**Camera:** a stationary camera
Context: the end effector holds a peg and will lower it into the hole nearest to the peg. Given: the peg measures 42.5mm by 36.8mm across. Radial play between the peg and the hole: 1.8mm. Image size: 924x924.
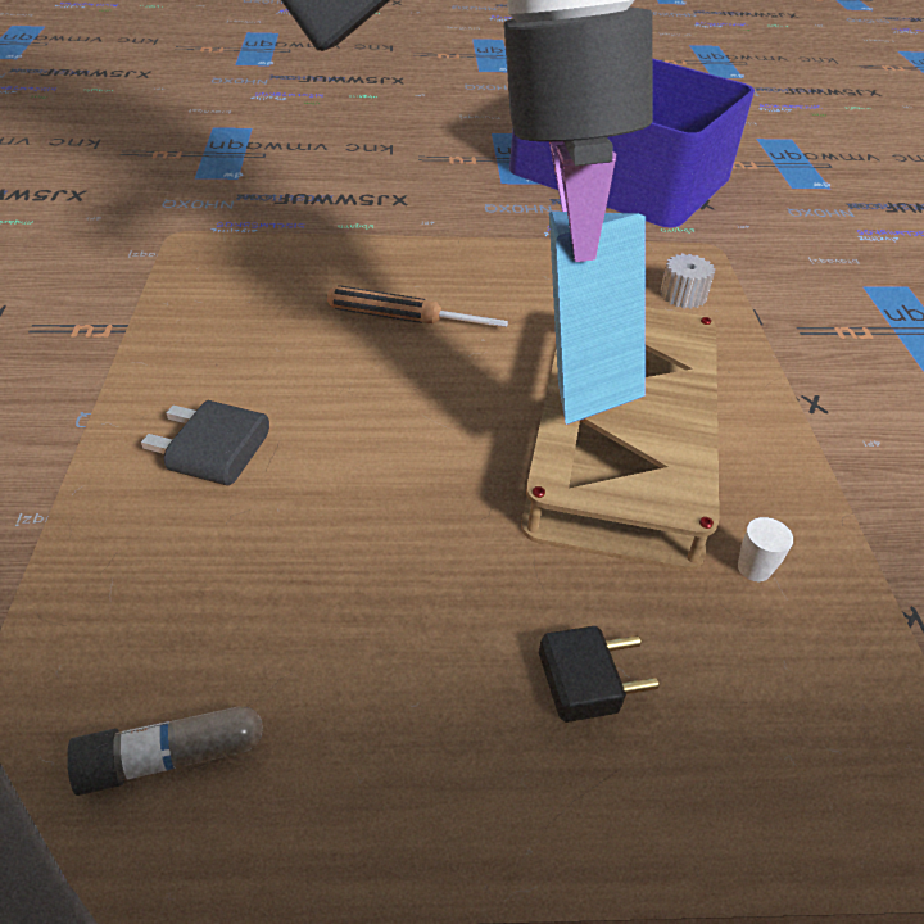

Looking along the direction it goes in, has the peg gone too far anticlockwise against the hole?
Yes
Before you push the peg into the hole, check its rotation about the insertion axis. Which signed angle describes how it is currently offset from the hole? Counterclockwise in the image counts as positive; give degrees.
+11°
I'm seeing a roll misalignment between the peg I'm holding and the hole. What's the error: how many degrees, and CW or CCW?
11° CCW
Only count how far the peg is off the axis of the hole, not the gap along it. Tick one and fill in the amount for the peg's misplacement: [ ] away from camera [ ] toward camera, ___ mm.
Away from camera, 13 mm
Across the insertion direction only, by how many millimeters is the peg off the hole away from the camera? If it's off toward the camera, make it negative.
+13 mm
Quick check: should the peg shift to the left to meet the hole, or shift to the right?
It should shift to the right.
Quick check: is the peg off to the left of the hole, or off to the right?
It's off to the left.
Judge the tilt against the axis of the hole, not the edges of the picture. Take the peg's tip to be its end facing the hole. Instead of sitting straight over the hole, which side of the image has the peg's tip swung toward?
Right
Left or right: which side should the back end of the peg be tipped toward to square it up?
Right
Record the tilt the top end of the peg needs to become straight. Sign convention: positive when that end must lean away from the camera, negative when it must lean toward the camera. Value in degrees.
-13°
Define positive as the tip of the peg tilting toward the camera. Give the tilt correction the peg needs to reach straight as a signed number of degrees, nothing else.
-13
